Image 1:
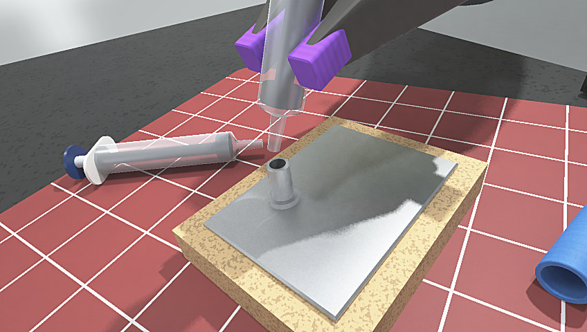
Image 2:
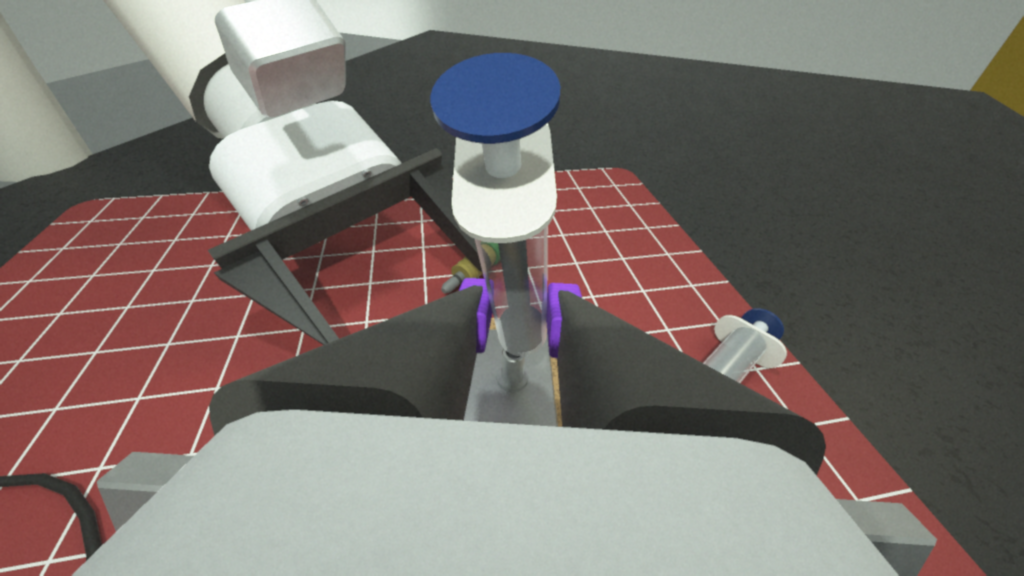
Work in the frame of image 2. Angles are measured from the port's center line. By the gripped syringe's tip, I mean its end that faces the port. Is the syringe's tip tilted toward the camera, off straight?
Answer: No.
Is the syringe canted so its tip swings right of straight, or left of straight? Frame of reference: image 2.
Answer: Right
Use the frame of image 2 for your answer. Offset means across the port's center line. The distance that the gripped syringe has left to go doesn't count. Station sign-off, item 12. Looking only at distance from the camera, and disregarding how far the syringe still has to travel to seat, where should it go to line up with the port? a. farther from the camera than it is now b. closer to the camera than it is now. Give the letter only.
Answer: a
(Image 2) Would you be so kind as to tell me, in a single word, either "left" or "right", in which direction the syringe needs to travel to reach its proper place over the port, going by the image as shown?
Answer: left
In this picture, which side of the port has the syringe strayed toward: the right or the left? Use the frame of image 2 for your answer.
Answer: It has strayed toward the right.
